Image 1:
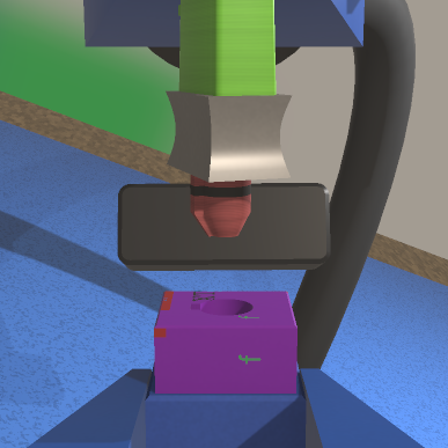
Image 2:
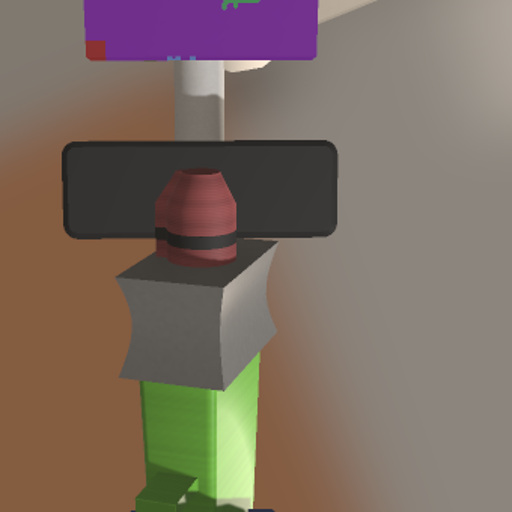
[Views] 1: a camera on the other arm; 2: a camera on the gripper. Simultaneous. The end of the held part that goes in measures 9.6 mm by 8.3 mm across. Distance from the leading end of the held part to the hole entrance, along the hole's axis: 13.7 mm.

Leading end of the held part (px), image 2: (201, 171)
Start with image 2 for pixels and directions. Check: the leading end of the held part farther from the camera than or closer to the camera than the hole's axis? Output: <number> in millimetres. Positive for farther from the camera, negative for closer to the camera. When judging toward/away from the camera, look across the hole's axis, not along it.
5
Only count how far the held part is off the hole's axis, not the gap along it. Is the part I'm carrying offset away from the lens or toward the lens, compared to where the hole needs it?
It's offset away from the lens.
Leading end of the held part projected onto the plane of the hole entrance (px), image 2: (200, 49)
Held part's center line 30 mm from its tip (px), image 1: (225, 43)
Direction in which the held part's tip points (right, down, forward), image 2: [0.00, -0.94, -0.34]
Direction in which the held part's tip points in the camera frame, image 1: [0.00, 0.98, 0.21]
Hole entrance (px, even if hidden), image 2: (201, 52)
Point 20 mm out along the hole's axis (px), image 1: (225, 191)
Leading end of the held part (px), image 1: (225, 234)
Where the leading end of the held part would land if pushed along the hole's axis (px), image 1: (225, 315)
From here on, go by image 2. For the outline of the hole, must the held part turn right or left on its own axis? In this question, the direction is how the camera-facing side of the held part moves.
Right
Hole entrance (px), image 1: (225, 306)
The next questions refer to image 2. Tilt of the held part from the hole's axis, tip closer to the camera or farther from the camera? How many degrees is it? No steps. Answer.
0 degrees
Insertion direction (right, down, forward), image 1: [0.00, 0.98, 0.21]
